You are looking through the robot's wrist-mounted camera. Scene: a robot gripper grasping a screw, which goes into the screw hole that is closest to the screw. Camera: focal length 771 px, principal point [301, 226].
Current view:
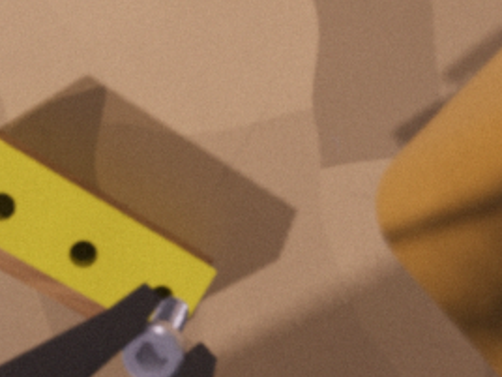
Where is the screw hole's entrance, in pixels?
[161, 298]

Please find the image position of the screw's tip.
[173, 311]

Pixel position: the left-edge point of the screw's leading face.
[158, 311]

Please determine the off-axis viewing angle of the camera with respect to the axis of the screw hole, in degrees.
10

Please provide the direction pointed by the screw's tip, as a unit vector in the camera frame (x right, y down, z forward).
[-0.04, -0.14, 0.99]

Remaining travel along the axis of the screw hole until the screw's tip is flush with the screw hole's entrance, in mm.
Hard to tell when looking along the axis: about 19 to 44 mm. A look from the side would settle it.

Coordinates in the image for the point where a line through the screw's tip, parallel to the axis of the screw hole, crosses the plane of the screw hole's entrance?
[158, 289]

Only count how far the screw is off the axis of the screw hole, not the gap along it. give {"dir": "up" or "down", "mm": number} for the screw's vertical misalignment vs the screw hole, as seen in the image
{"dir": "up", "mm": 2.9}

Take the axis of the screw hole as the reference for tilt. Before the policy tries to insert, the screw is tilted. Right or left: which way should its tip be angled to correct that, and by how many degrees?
Left, 13 degrees

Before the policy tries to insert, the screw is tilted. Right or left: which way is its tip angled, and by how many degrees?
Right, 13 degrees

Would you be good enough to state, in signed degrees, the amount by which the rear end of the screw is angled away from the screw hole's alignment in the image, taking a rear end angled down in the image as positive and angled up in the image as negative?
+4°
